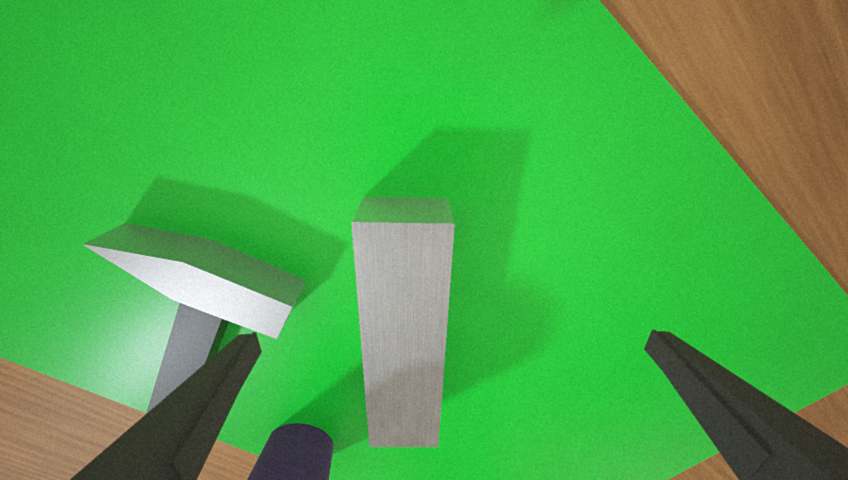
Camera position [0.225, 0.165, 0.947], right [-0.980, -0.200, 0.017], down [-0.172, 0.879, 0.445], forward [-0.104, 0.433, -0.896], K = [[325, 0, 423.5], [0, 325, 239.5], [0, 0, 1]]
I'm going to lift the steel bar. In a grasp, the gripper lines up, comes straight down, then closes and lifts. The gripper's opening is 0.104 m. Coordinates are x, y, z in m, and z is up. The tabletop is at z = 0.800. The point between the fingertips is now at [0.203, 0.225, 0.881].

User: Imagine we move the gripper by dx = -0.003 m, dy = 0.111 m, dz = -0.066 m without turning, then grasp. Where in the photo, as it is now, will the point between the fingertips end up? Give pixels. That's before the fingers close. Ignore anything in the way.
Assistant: [403, 400]

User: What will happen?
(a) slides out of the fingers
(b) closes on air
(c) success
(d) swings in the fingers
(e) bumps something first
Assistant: d
